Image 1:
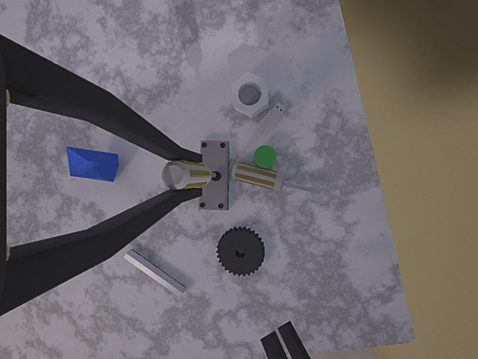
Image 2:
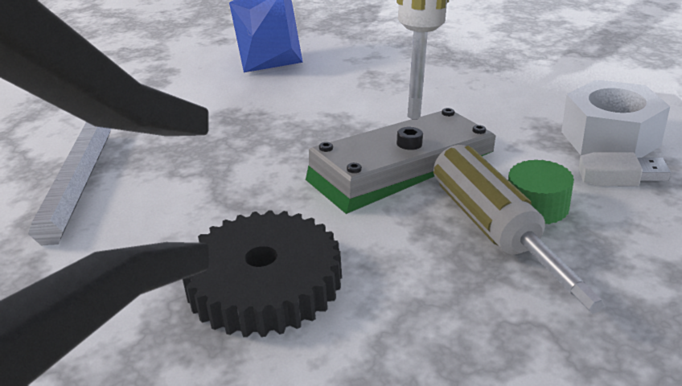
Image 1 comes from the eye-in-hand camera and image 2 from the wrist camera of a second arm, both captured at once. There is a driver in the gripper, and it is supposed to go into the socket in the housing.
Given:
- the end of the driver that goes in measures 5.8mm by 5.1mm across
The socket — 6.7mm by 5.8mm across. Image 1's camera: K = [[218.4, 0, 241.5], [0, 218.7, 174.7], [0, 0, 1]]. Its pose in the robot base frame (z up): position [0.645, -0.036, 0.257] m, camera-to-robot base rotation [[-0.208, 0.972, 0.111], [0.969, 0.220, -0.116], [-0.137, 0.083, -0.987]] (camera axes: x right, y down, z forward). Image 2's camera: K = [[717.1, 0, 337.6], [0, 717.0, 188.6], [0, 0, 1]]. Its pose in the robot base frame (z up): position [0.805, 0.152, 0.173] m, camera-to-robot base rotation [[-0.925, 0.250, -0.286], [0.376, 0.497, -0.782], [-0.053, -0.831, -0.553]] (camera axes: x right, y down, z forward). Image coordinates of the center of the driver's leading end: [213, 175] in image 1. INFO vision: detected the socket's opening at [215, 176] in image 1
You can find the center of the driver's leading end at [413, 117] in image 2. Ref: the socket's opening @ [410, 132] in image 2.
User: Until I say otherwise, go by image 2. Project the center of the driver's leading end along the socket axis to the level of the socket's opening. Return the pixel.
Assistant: [412, 131]
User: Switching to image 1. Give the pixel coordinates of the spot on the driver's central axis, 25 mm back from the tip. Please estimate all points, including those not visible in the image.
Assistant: [207, 175]
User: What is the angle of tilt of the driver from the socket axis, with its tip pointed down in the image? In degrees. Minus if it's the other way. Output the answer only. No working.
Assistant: 0
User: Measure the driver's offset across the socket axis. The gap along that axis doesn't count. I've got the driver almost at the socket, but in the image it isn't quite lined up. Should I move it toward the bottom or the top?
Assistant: bottom
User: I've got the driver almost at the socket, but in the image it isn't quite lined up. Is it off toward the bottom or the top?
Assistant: top
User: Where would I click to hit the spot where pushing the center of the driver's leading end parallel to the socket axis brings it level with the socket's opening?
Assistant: [215, 175]
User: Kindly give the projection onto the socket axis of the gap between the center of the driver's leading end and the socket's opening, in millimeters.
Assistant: 7.0
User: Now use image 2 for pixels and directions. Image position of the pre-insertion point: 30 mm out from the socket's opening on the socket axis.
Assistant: [415, 67]
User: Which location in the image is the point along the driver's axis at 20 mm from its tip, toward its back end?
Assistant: [417, 73]
